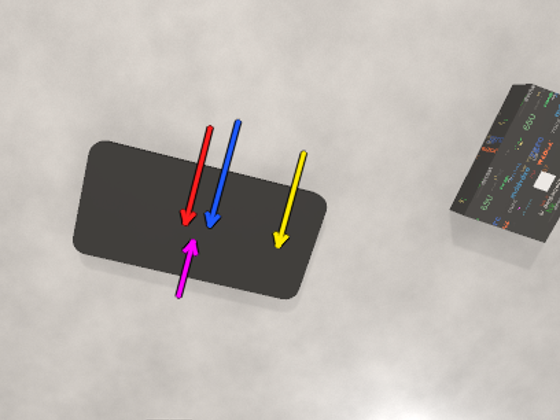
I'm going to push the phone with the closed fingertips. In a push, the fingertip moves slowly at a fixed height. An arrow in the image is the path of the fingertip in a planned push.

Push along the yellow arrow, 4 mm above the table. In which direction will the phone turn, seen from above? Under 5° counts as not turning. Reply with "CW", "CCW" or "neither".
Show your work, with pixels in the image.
The push goes from [303, 153] to [278, 245].
In the image, it goes mostly down.
The center of mass is at [198, 223].
The push's line passes right of the center of mass.
Pushing down, right of the center of mass, turns it clockwise.
Answer: CW
